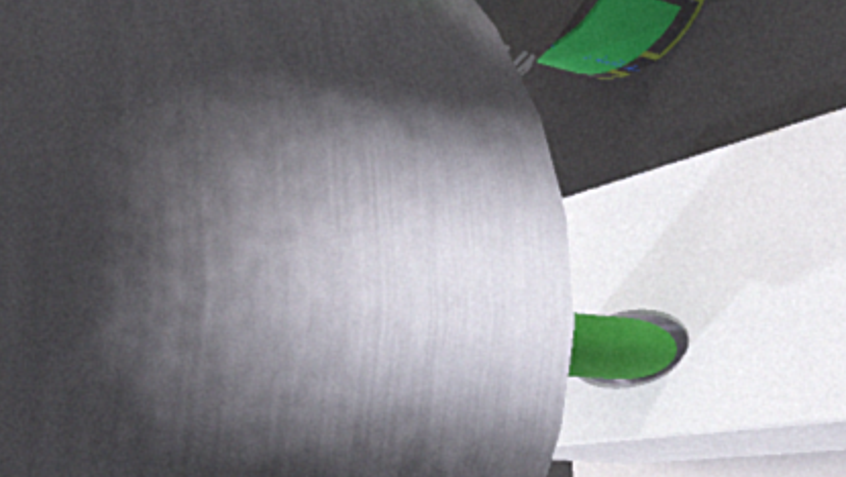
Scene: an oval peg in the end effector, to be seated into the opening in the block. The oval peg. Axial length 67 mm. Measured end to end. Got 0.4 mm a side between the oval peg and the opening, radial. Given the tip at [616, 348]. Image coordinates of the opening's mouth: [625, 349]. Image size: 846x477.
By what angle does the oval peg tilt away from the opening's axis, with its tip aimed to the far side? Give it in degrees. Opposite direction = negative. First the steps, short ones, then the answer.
If it were straight, the oval peg would be seen about 39° from end-on
It's seen about 33° from end-on
Its tail end leans 39 - 33 = 6° to the near side, so its tip points to the far side
Answer: 6
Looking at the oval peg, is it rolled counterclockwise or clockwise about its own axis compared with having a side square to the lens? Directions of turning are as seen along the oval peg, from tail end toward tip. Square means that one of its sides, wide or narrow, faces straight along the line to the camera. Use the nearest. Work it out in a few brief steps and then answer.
Across its tip, its midline runs from [615, 379] to [617, 317]
Square to the camera, that would run from [613, 378] to [619, 317]
So it's rolled about 3° counterclockwise
Answer: counterclockwise
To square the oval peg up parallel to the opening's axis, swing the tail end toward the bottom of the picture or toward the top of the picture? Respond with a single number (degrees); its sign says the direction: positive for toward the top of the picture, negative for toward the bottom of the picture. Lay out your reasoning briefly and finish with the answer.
Tip at [616, 348]
10 mm back along its center line: [567, 344]
If it were straight, that would be at [560, 341]
The difference has a component of 2.2 px toward the bottom of the picture
At about 8.09 px/mm, that's 2.2 / 8.09 = 0.3 mm
Its tail end leans asin(0.3 / 10) = 2° that way, so its tip points toward the top of the picture
Answer: 2
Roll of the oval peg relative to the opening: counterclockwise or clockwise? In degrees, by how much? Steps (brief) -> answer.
Across its tip, its midline runs from [615, 379] to [617, 317]
Matched to the opening, that would run from [619, 378] to [613, 317]
So it's rolled about 10° clockwise
Answer: clockwise, 10°
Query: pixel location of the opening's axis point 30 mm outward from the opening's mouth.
[448, 327]
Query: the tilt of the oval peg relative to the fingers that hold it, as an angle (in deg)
24°
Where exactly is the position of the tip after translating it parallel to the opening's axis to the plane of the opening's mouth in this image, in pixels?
[626, 349]
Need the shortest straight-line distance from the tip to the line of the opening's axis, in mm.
0.1 mm
